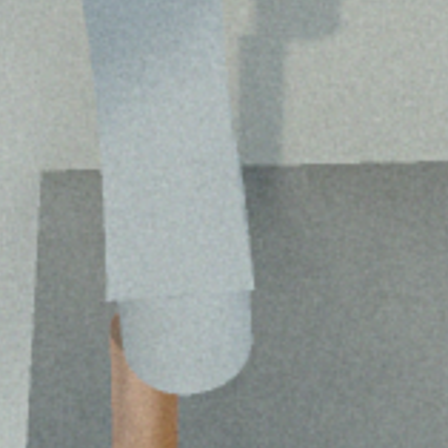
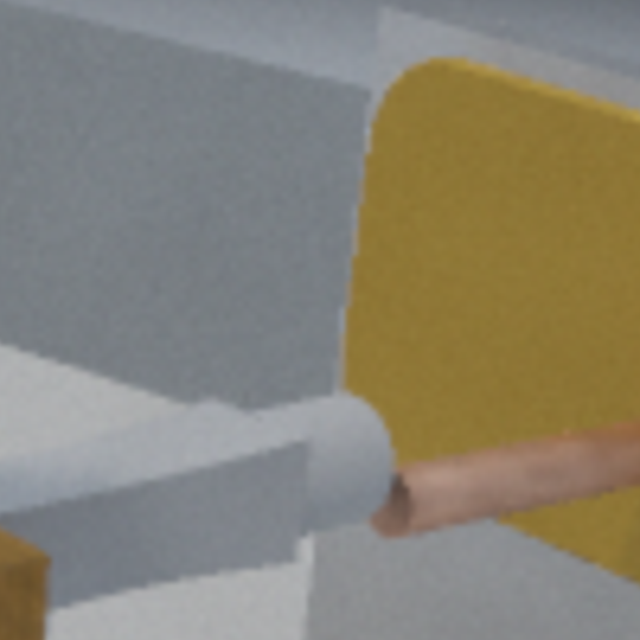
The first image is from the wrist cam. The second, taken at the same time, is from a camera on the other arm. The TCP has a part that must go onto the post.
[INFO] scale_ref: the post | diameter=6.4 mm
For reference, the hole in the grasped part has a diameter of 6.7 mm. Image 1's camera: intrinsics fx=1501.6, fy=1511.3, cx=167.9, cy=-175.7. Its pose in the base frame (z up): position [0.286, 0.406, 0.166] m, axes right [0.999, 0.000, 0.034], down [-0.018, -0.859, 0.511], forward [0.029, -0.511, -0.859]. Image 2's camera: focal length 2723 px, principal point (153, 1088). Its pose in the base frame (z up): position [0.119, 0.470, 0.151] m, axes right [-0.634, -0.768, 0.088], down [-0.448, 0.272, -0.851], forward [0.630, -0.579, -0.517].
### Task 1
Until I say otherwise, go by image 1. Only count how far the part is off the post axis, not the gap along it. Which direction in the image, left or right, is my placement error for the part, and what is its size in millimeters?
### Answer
Right, 4.0 mm
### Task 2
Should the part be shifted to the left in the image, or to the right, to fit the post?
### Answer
It should be shifted to the left.
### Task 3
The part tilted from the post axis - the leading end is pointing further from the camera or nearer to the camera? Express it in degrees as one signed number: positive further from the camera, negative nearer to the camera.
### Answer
0
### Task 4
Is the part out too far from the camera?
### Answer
No
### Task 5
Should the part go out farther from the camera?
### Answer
Yes
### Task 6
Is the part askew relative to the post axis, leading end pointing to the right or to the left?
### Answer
Right
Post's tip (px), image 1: (144, 327)
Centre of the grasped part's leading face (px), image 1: (187, 342)
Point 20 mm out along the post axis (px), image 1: (142, 166)
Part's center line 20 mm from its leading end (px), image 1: (171, 178)
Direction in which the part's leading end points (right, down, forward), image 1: [0.07, 0.86, 0.51]
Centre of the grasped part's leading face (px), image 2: (348, 458)
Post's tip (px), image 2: (387, 504)
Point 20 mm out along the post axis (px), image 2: (223, 538)
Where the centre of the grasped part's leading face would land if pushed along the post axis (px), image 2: (363, 455)
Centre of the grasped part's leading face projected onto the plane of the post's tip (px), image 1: (187, 356)
